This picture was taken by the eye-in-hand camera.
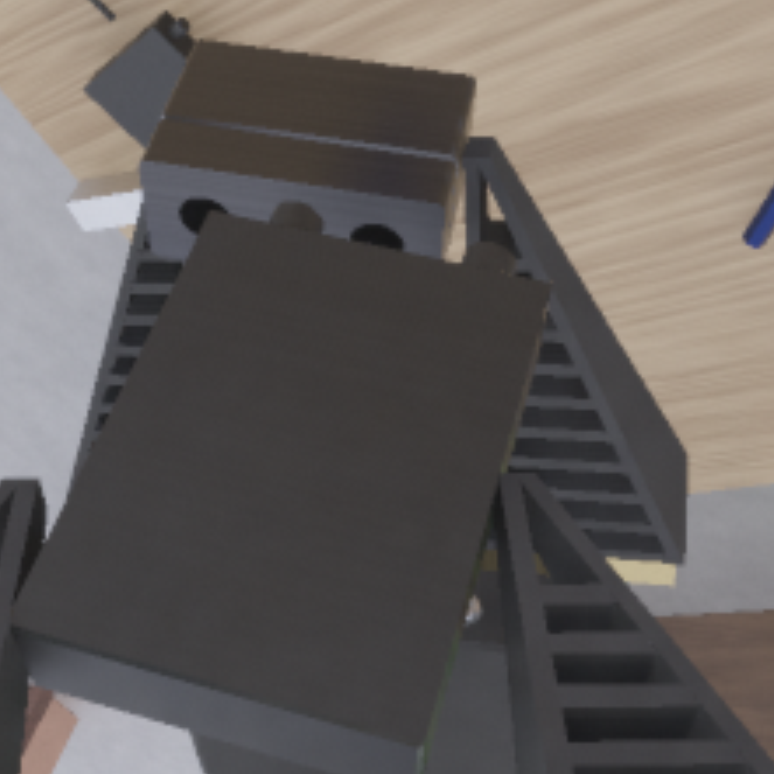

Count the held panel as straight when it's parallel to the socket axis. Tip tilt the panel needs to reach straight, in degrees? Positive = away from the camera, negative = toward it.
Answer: +4°
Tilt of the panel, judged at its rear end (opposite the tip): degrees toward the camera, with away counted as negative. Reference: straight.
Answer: -4°
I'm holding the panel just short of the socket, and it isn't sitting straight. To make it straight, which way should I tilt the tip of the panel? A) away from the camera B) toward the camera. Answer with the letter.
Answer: A
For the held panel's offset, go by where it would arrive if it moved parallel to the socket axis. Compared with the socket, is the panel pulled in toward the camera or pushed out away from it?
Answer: Pulled in
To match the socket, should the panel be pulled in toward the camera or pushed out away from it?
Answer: Pushed out
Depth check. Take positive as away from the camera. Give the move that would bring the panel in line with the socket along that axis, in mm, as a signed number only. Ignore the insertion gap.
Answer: +13
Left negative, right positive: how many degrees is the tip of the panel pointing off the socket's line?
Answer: 4°
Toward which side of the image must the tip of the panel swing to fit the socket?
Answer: Left
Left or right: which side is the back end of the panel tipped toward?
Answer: Left
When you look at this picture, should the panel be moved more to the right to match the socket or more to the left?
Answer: left
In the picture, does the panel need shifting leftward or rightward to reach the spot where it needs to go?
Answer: It needs shifting leftward.
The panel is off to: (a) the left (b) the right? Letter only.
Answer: b
